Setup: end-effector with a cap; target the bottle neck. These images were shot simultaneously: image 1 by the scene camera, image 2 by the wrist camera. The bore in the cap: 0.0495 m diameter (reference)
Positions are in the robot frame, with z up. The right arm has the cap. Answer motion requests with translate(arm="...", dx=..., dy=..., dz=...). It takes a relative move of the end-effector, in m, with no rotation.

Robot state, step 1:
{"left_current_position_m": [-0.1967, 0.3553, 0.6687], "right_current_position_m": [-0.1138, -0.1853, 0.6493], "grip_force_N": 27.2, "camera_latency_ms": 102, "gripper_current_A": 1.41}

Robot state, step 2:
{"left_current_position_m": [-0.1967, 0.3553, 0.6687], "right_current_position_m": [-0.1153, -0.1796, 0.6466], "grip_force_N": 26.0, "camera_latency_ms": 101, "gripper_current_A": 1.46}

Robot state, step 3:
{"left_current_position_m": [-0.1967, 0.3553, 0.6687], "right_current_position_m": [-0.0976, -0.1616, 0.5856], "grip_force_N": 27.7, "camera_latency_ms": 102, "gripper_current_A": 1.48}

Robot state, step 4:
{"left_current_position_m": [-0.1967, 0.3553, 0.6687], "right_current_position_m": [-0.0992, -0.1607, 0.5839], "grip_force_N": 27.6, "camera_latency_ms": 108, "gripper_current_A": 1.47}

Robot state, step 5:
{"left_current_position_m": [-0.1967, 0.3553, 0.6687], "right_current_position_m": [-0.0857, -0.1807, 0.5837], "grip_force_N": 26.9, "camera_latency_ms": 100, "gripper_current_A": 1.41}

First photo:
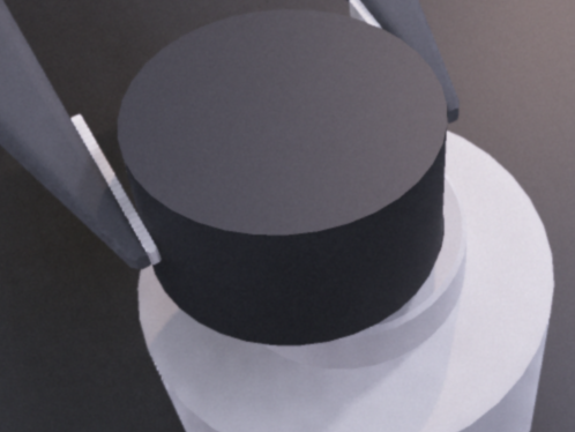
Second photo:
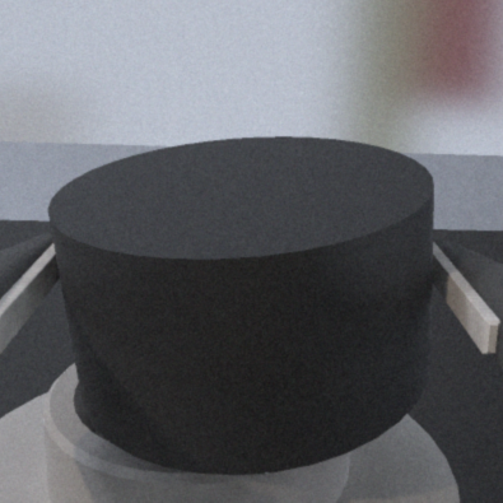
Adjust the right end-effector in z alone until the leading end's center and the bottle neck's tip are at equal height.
translate(arm="right", dx=0.0000, dy=0.0000, dz=-0.0050)
